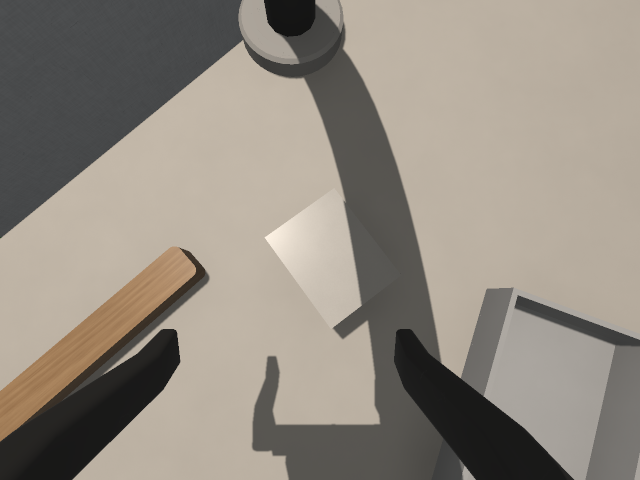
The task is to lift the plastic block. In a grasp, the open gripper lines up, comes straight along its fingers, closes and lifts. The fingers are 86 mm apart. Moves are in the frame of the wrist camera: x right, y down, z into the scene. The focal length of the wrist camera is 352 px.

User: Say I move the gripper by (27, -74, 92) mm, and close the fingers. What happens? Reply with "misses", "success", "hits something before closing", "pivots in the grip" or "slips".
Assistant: slips
